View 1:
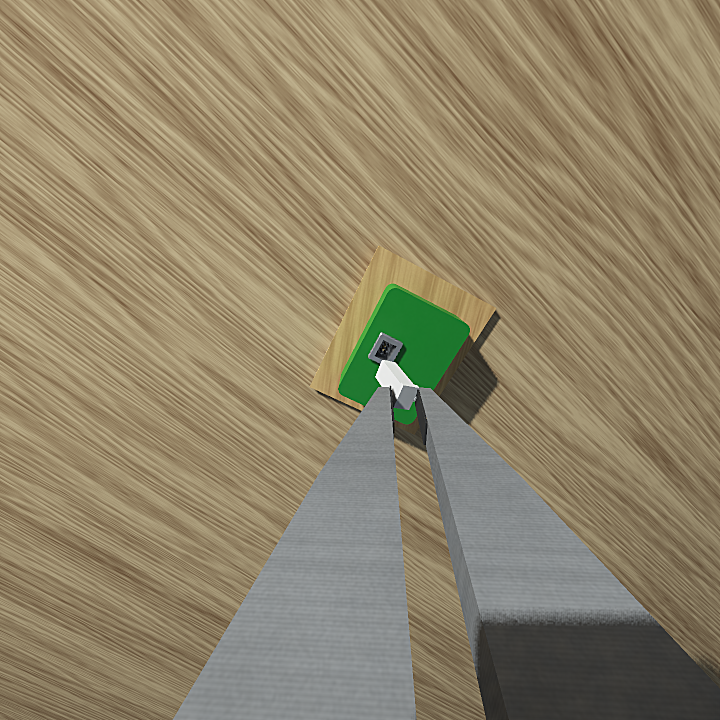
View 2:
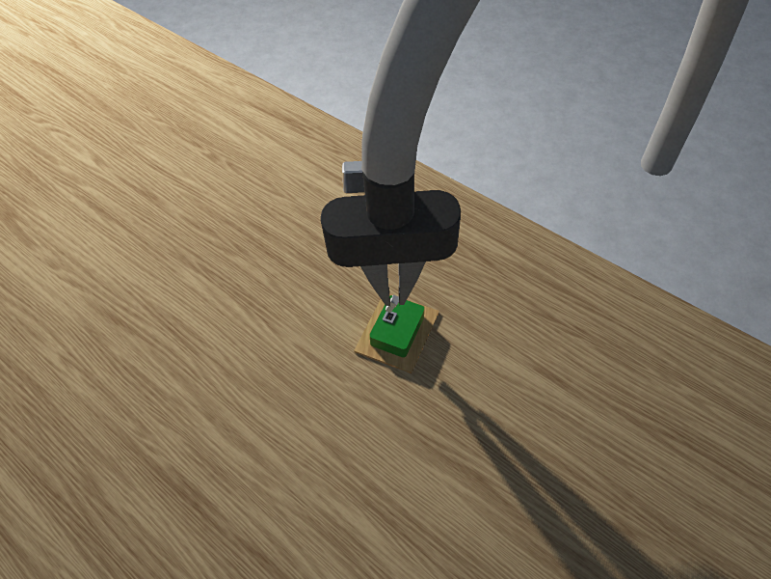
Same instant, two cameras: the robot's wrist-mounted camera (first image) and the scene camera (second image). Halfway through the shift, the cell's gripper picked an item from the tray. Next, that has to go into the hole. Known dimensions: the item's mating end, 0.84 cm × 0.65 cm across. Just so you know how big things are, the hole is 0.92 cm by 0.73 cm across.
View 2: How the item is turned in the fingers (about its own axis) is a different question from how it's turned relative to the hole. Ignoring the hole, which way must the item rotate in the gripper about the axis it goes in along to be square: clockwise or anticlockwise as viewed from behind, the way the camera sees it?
anticlockwise
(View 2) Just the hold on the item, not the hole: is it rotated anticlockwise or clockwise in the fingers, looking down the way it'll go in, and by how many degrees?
Clockwise, 21°
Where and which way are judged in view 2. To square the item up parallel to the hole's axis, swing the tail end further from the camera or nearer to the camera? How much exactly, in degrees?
8° further
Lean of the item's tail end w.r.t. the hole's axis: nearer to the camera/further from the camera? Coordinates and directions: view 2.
nearer
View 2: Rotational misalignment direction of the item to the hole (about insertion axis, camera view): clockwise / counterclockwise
counterclockwise
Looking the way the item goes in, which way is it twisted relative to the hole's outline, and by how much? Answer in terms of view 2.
Counterclockwise, 7°
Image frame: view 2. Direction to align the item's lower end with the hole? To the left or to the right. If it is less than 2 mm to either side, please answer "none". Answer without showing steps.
none
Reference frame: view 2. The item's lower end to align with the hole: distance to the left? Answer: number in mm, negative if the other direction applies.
-1
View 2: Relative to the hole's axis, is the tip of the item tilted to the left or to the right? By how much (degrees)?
18° left
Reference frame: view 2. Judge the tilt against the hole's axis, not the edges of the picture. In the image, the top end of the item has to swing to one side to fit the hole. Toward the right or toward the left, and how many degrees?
Toward the left, 18°
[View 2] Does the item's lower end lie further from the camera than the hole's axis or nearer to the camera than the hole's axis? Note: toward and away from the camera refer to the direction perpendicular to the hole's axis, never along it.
nearer
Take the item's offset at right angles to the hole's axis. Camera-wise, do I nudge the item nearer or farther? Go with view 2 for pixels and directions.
farther
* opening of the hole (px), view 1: (385, 351)
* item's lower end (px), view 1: (385, 369)
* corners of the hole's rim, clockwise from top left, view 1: (383, 339), (396, 346), (387, 362), (374, 356)
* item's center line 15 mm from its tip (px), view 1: (398, 387)
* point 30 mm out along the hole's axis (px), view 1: (389, 374)
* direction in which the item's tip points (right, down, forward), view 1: [-0.28, -0.45, 0.85]
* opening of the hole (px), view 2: (389, 316)
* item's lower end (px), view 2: (388, 308)
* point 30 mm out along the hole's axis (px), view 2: (389, 301)
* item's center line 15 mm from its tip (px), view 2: (393, 302)
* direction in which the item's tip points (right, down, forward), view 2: [-0.30, 0.45, 0.84]
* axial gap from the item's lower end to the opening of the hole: 19 mm
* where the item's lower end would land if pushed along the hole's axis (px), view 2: (389, 318)
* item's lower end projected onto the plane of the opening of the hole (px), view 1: (383, 355)
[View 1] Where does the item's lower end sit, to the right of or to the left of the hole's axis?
left
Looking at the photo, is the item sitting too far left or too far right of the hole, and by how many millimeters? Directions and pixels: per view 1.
Too far left, 1 mm
